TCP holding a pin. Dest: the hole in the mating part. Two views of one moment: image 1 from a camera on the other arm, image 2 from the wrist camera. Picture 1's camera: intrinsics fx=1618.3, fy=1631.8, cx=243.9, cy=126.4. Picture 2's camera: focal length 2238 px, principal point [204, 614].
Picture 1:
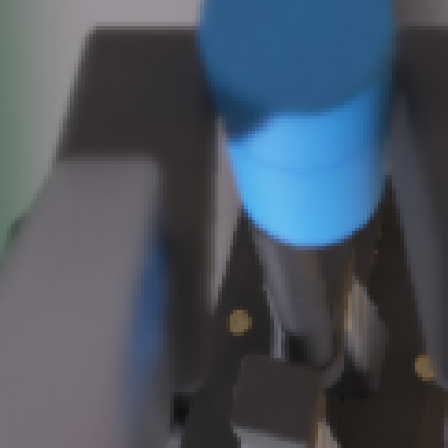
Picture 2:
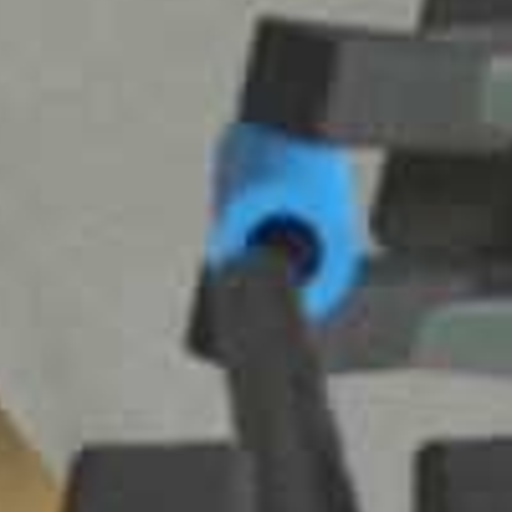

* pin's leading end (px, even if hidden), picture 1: [277, 208]
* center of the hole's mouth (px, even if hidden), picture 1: [310, 172]
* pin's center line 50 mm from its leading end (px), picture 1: [305, 323]
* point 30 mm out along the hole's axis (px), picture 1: [318, 247]
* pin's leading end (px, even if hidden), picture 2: [254, 284]
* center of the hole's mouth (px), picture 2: [283, 253]
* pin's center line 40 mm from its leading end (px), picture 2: [298, 491]
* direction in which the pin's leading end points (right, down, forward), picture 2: [-0.05, -0.44, 0.90]
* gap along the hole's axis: 28 mm
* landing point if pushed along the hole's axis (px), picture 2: [251, 198]
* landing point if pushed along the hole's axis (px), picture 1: [263, 131]
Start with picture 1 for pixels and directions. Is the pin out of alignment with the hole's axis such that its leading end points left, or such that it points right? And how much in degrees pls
left, 1°
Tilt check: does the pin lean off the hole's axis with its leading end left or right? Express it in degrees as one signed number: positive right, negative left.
-1
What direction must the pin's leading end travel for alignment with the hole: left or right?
right
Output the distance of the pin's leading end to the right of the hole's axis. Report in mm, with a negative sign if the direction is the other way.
-4
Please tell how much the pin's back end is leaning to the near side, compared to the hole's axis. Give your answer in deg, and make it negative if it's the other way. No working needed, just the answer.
4
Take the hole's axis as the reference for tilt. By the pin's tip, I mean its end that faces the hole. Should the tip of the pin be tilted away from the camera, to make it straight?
No
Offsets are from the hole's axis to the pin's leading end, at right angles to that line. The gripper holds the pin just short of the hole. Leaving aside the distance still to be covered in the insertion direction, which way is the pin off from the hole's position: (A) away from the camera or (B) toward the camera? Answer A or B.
A
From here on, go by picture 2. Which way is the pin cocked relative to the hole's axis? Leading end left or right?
left
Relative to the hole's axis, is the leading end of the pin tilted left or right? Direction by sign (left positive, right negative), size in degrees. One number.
4
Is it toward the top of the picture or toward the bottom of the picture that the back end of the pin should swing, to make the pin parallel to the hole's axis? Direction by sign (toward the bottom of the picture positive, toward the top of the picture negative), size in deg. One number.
-3
